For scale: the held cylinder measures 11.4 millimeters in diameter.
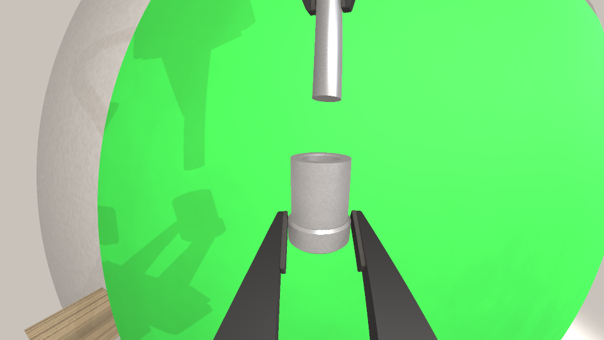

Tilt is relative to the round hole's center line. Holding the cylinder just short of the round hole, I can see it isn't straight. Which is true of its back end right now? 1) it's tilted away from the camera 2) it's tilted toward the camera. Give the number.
1
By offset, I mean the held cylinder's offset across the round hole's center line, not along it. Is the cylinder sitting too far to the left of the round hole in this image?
No
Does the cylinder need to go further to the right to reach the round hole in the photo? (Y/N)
N
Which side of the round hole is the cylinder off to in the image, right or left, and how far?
Right, 1.9 mm
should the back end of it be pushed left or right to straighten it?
left
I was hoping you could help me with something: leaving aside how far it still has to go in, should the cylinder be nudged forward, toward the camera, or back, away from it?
forward
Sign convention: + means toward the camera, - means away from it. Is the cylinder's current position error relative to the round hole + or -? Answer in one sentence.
The error is -.
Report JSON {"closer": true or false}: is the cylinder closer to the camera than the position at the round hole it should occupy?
{"closer": false}
